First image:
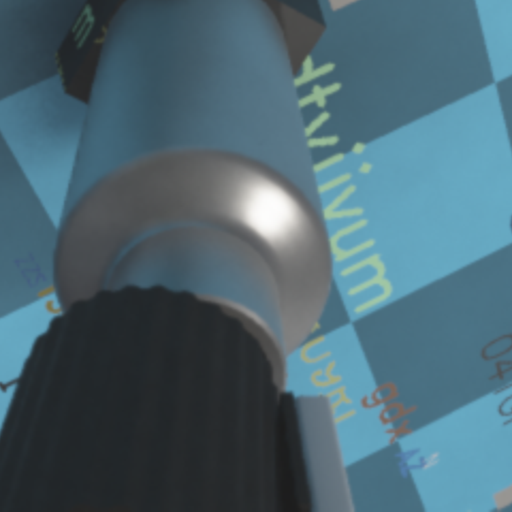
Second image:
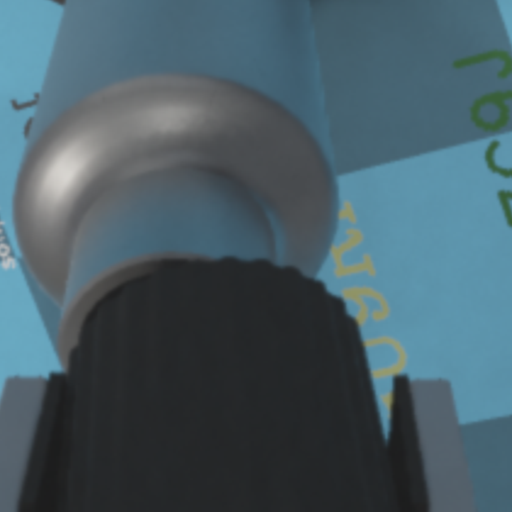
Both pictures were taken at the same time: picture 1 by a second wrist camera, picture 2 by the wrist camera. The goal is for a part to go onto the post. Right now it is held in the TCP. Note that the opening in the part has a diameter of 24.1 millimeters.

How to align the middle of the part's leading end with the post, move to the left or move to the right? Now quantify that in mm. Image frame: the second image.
left, 4.8 mm

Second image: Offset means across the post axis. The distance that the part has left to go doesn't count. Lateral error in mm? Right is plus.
4.8 mm

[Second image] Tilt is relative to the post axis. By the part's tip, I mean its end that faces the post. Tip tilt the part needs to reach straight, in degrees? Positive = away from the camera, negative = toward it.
+3.1°

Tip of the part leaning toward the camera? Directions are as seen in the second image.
Yes
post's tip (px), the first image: [191, 379]
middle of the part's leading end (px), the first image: [148, 401]
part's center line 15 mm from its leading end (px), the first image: [132, 503]
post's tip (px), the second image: [170, 346]
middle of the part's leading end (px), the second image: [217, 373]
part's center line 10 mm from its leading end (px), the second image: [223, 462]
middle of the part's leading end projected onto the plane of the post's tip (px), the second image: [217, 345]
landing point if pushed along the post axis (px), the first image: [150, 378]

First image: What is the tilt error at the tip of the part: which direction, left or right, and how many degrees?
Right, 3.4°

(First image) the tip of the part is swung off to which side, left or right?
right

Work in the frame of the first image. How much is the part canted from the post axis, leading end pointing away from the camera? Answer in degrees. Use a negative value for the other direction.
+3.1

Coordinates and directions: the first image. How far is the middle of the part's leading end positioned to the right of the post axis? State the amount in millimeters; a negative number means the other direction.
-4.8

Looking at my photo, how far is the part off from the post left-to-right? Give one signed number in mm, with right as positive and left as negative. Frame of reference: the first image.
-4.8 mm
